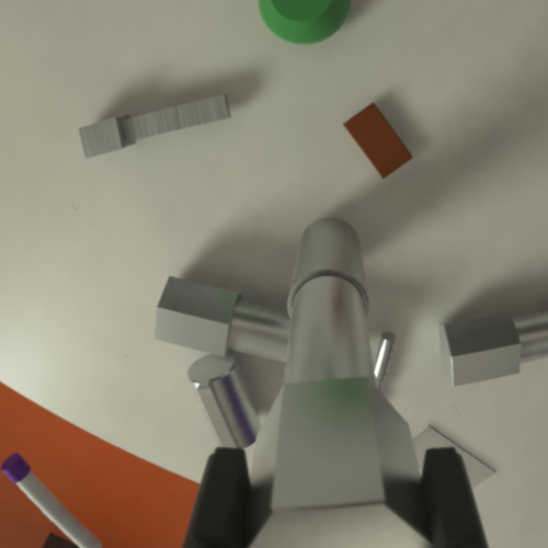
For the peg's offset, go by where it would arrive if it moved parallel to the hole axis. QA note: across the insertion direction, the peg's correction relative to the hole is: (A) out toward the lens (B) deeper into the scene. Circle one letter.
B

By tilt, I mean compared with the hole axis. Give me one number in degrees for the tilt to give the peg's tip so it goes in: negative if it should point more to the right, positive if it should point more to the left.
-2°

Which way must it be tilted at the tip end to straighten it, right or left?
right
